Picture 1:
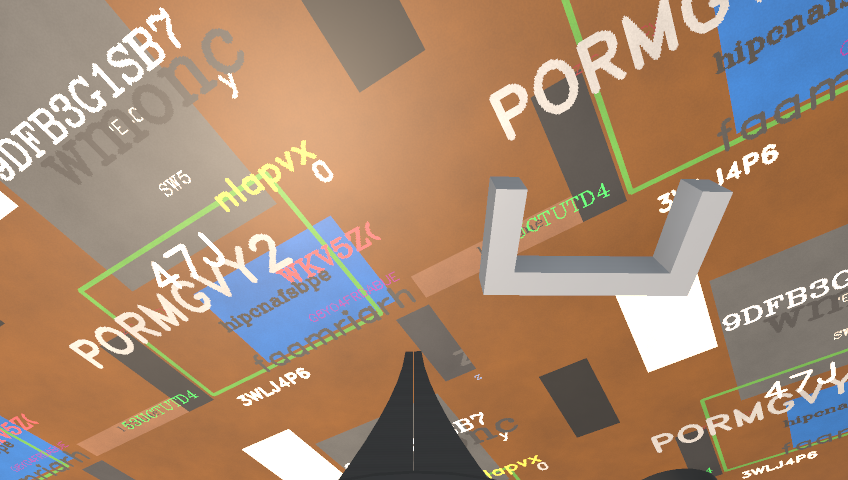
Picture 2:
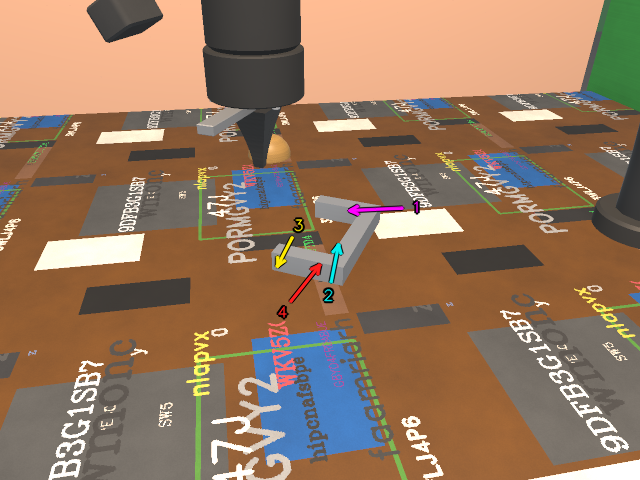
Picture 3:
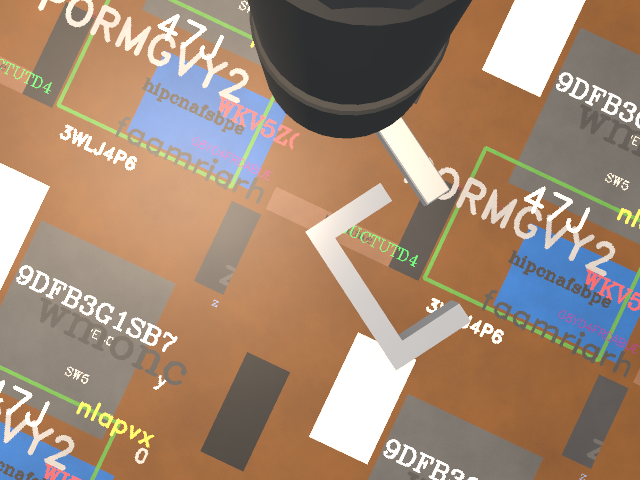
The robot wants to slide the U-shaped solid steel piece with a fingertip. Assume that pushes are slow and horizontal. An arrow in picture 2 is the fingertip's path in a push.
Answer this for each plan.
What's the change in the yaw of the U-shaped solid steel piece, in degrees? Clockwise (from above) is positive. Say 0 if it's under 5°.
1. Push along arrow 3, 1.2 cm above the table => -12
